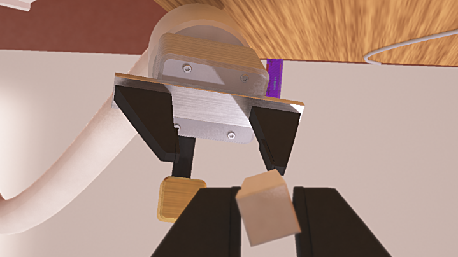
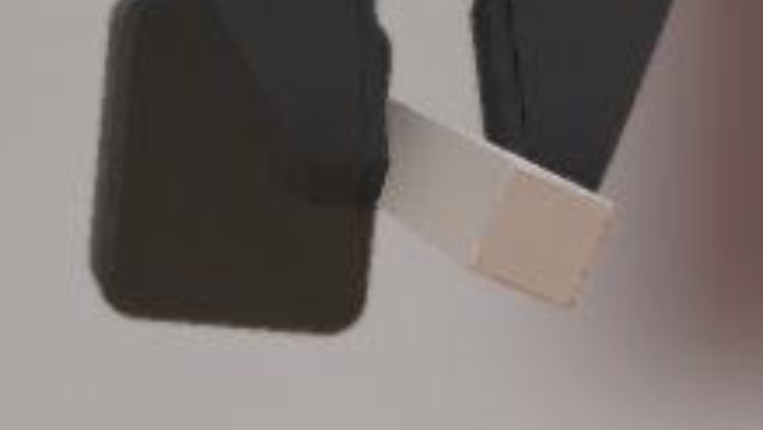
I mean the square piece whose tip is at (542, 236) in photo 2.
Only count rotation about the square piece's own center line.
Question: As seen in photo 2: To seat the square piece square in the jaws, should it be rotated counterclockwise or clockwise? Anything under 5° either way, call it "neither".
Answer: counterclockwise

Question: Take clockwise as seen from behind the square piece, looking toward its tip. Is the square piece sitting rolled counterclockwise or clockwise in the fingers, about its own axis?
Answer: counterclockwise

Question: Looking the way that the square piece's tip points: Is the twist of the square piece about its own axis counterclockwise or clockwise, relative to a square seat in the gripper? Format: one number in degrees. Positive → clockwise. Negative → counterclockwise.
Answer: -17

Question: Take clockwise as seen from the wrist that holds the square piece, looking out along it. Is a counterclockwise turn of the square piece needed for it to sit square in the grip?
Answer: no
